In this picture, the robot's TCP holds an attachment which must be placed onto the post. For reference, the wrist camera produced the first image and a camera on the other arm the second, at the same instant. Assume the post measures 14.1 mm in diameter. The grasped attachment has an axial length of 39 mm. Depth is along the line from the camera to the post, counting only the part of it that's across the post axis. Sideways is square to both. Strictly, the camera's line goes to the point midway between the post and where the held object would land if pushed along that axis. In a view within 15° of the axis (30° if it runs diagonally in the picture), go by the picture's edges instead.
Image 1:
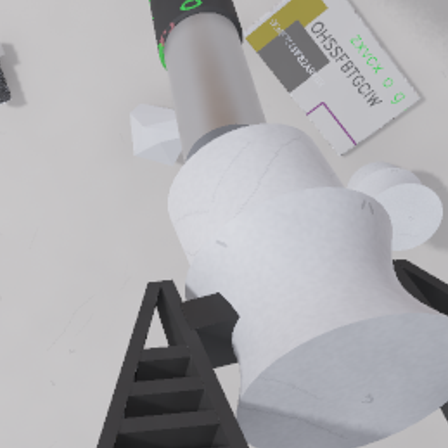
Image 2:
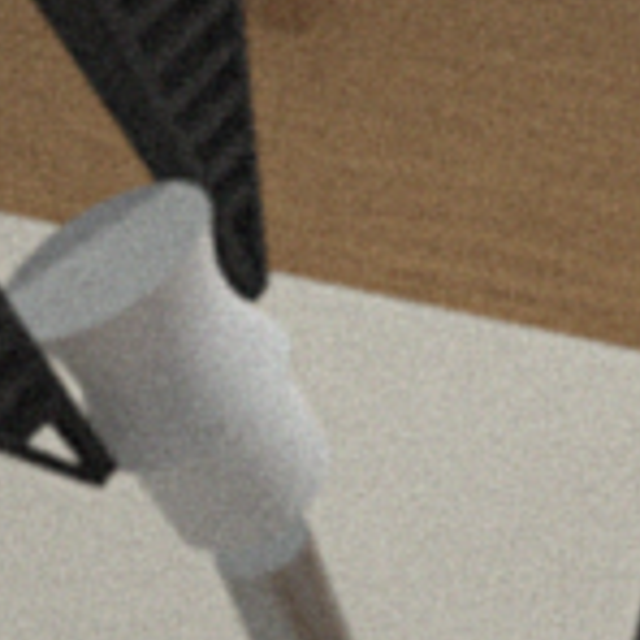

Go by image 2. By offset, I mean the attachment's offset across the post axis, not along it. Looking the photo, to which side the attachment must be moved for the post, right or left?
Left

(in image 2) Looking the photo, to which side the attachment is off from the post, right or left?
Right

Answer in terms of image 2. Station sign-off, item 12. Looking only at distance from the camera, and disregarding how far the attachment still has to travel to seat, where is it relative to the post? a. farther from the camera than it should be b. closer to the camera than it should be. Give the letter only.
b

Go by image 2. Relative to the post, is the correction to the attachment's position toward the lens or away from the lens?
Away from the lens

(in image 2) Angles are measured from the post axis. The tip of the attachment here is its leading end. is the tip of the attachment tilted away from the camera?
yes

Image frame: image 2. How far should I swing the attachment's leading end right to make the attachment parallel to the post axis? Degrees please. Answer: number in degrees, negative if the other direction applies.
-9

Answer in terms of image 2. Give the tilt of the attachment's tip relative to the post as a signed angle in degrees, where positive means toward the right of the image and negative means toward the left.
+9°
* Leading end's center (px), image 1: (242, 186)
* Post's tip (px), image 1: (229, 160)
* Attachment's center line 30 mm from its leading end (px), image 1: (321, 333)
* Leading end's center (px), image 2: (251, 485)
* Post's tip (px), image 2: (261, 542)
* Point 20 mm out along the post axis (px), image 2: (211, 424)
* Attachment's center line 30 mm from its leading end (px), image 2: (140, 317)
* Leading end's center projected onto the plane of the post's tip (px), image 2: (276, 545)
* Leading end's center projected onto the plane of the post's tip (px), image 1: (232, 147)

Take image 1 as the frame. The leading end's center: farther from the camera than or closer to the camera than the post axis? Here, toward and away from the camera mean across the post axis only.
Closer

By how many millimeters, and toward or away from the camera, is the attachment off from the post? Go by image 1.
2.5 mm toward the camera.

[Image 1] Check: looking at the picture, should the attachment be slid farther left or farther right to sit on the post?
Farther left
